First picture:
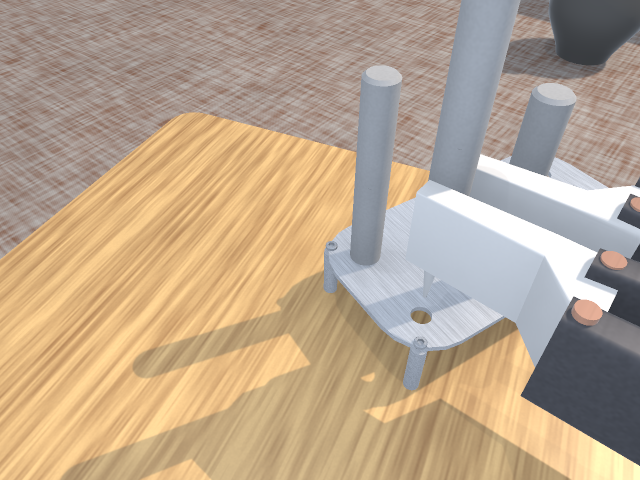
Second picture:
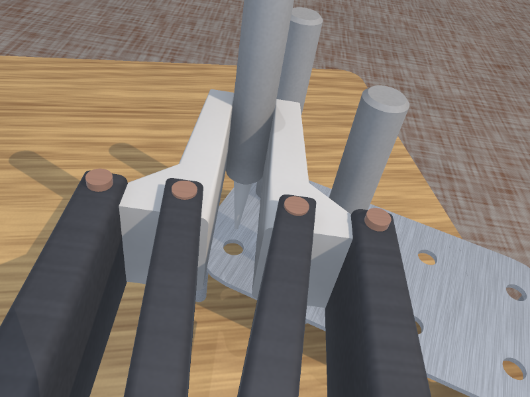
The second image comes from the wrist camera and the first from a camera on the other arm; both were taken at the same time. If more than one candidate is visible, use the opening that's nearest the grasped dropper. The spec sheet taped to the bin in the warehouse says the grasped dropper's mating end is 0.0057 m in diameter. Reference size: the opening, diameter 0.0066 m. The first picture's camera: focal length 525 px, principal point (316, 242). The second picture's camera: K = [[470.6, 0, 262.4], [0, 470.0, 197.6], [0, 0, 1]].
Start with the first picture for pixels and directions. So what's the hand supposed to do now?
It's lined up and straight, so slide it straight in.
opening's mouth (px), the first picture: (421, 315)
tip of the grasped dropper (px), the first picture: (424, 296)
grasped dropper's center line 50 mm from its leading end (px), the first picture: (456, 154)
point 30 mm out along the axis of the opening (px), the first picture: (437, 245)
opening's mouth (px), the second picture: (233, 247)
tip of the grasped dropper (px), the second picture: (236, 227)
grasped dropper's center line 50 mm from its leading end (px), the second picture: (257, 82)
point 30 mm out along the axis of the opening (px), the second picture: (243, 175)
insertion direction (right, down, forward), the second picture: [-0.14, 0.72, 0.68]
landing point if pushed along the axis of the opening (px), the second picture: (233, 246)
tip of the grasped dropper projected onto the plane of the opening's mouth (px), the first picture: (420, 314)
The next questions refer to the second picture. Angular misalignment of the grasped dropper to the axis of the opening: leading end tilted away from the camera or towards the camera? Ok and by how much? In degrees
0°
